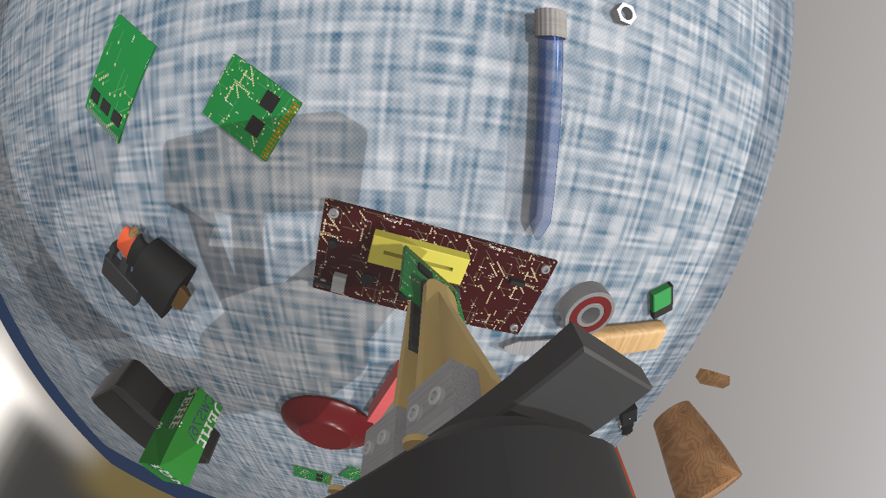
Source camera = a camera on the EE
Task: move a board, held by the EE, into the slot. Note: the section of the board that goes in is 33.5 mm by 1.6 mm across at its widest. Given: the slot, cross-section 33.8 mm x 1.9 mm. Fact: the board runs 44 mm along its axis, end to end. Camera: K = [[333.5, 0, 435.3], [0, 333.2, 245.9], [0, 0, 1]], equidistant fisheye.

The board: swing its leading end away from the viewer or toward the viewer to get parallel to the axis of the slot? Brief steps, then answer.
If it were straight, the board would be seen about 32° from end-on
It's seen about 23° from end-on
Its rear end leans 32 - 23 = 9° toward the viewer, so its leading end points away from the viewer
Answer: Toward
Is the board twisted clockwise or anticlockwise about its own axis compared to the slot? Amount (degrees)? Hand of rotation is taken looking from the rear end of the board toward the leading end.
Clockwise, 28°
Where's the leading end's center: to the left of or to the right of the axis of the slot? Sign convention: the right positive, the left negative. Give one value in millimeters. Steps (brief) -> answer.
Leading end at (430, 269), slot at (418, 261)
Gap along the axis ≈ 3.2 mm
Pushed straight in, it lands at (430, 265)
Its miss has a component of 12.5 px to the right
Scale that way ≈ 2.11 px/mm
Offset = 12.5 / 2.11 = 5.9 mm
Answer: 5.9
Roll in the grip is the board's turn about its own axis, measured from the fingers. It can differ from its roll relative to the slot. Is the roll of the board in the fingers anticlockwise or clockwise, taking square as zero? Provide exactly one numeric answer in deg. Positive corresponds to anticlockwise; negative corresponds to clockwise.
-9
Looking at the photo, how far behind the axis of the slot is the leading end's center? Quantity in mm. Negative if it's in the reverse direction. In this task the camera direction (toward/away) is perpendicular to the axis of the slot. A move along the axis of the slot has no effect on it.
2.1
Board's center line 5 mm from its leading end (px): (431, 273)
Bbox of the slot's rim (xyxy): [383, 250, 452, 271]
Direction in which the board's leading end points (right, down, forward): [-0.06, -0.32, 0.95]
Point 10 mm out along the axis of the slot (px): (417, 272)
